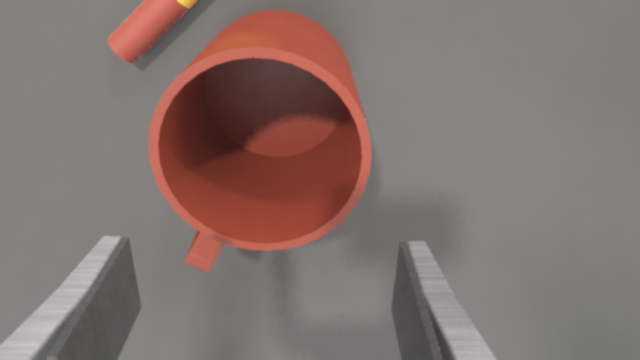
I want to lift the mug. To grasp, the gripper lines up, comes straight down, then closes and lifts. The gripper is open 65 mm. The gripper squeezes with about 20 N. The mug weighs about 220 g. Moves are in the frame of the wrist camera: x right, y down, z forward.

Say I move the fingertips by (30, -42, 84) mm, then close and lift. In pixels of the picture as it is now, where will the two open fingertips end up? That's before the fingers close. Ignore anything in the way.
(282, 136) and (434, 139)

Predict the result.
It's held firmly, and lifts cleanly.

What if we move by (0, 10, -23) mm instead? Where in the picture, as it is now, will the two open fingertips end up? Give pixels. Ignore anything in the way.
(91, 344) and (412, 347)

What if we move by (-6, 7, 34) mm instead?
(159, 273) and (360, 276)

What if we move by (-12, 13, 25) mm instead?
(129, 300) and (344, 302)

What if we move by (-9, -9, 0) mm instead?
(101, 238) and (360, 242)

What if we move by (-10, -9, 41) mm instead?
(153, 222) and (347, 226)

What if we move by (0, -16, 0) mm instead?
(136, 208) and (394, 212)

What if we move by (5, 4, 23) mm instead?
(182, 269) and (399, 272)

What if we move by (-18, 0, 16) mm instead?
(92, 262) and (321, 265)
